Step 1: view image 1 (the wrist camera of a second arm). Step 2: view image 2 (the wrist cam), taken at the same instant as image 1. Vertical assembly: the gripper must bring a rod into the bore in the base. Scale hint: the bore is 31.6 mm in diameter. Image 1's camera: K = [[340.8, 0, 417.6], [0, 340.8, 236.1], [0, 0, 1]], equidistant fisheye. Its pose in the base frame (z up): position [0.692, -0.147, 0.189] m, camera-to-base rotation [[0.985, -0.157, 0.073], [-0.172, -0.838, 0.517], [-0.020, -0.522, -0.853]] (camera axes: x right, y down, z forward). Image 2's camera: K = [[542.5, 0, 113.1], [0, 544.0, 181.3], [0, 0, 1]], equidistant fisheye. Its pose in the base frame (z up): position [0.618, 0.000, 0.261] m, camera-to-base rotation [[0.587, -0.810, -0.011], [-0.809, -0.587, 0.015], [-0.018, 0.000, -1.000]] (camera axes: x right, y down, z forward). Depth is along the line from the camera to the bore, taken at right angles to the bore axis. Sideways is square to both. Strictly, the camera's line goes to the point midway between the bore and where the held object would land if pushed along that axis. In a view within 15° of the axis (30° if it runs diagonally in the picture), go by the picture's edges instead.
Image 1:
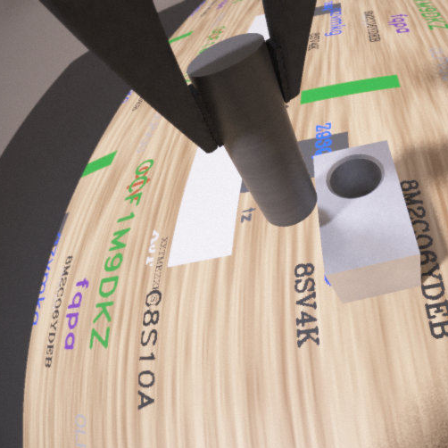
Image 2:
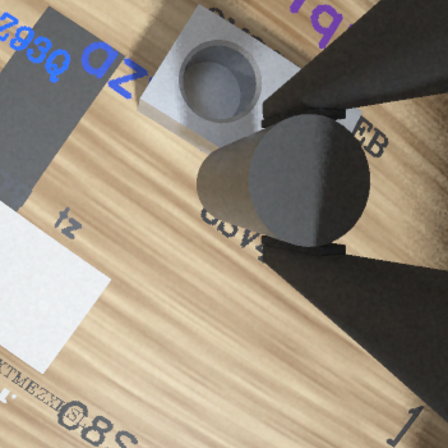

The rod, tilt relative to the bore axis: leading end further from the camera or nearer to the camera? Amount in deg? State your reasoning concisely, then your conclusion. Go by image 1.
If it were straight, the rod would be seen about 43° from end-on
It's seen about 43° from end-on
Its top leans 43 - 43 = 0°
Answer: 0°
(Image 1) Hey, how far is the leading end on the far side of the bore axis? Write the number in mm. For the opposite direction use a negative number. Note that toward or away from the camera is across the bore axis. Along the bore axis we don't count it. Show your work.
Image 1: leading end at [289, 202], bore at [355, 175]
Image 2: leading end at [234, 184], bore at [220, 80]
Let g be the gap along the axis, d the offset away from image 1's camera, and s the offset to the right in image 1
s ≈ -39.2 mm
In image 1 it looks -4.8 mm out along the axis: 0.69 g + 0.72 d + 0.1 s = -4.8
In image 2 it looks 31.1 mm across the axis (right is positive): -0.92 d - 0.39 s = 31.1
Solving: g = 16.7 mm, d = -17.2 mm
Answer: -17.2
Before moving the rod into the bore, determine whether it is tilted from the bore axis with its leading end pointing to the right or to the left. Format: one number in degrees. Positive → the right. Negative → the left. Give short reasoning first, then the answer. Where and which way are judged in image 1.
Leading end at [289, 202]
50 mm back along its center line: [255, 129]
If it were straight, that would be at [254, 130]
The difference has a component of 1.5 px to the right
At about 2.38 px/mm, that's 1.5 / 2.38 = 0.6 mm
Its top leans asin(0.6 / 50) = 1° that way, so its leading end points to the left
Answer: -1
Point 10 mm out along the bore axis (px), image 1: [352, 163]
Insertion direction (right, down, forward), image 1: [0.02, 0.52, 0.85]
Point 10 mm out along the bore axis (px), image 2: [225, 76]
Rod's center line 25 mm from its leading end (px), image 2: [249, 183]
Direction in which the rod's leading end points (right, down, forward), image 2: [0.02, 0.01, 1.00]
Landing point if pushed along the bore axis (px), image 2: [226, 183]
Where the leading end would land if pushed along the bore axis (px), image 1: [299, 220]
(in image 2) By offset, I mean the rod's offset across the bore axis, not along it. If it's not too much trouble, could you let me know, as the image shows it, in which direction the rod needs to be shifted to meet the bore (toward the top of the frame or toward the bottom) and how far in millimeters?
Toward the top of the frame, 42.8 mm
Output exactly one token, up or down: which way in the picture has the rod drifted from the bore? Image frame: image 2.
down
